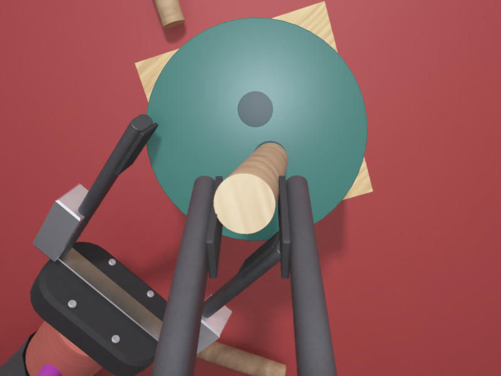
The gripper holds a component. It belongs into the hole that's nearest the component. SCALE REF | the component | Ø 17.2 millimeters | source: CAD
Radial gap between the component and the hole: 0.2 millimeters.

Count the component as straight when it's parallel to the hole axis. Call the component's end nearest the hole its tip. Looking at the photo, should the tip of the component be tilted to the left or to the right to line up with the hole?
To the left.
